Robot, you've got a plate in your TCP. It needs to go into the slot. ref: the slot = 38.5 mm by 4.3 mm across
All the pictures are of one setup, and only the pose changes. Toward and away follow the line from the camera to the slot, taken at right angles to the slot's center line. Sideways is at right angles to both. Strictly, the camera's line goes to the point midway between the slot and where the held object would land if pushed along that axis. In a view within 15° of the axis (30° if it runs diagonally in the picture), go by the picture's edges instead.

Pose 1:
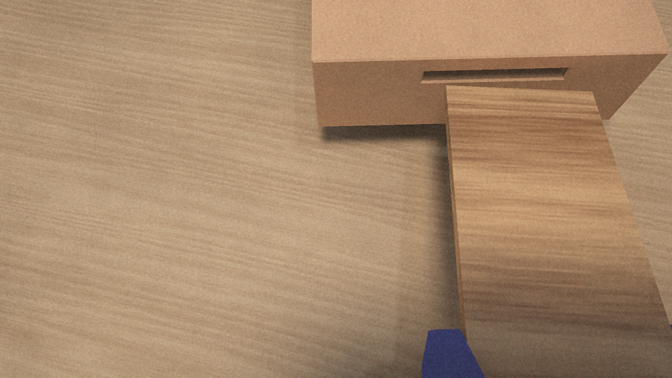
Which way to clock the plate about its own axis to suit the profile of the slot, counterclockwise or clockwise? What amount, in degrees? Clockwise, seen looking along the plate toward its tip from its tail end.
0 deg
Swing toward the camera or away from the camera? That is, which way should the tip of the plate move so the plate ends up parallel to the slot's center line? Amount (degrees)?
toward, 12 deg
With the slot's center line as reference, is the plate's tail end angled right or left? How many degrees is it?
0 deg
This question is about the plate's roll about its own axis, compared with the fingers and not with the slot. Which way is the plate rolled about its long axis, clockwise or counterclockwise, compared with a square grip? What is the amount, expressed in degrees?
0 deg

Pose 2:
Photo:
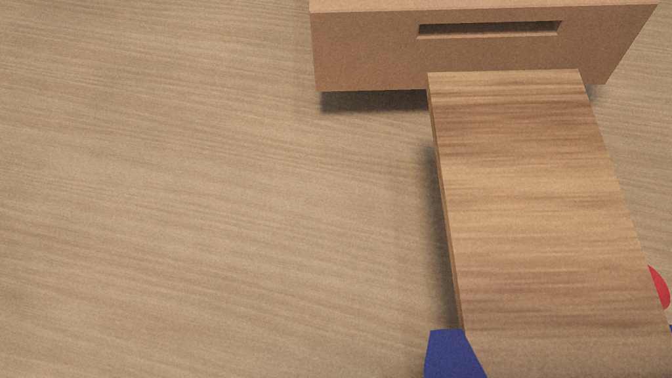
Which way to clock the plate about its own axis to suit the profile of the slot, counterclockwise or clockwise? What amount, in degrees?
0 deg
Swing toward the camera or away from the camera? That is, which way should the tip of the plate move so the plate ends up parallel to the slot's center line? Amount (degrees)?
0 deg
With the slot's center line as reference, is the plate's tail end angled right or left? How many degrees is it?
0 deg
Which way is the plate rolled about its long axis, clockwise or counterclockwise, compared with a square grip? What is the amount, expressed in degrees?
0 deg

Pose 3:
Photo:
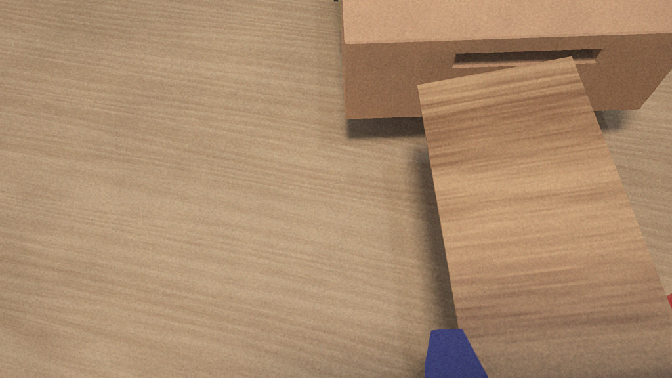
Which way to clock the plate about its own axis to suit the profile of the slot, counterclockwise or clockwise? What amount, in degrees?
clockwise, 12 deg
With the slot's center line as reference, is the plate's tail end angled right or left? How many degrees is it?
right, 1 deg
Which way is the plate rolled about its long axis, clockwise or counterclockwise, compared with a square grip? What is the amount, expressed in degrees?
counterclockwise, 12 deg

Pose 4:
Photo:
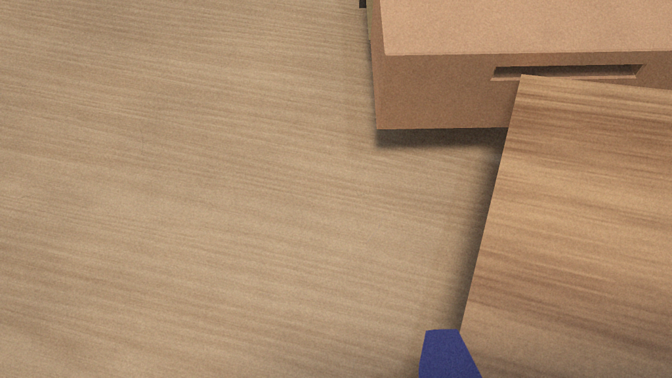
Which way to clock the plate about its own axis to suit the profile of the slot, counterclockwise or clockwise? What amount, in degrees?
clockwise, 11 deg
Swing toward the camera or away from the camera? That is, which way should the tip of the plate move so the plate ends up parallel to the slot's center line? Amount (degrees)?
toward, 12 deg
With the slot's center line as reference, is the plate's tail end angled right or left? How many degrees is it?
left, 17 deg
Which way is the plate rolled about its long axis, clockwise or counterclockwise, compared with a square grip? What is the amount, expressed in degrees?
counterclockwise, 10 deg

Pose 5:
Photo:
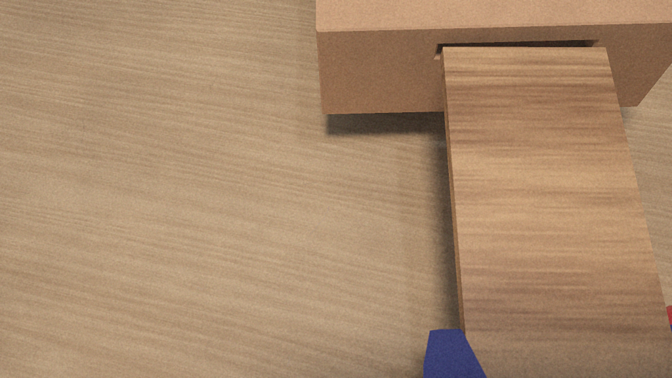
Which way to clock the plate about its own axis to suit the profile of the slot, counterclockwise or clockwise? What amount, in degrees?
0 deg
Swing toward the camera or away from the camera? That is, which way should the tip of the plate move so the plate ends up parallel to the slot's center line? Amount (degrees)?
away, 6 deg
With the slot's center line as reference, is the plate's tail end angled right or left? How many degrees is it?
left, 5 deg
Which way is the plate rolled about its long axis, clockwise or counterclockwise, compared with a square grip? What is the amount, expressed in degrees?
0 deg
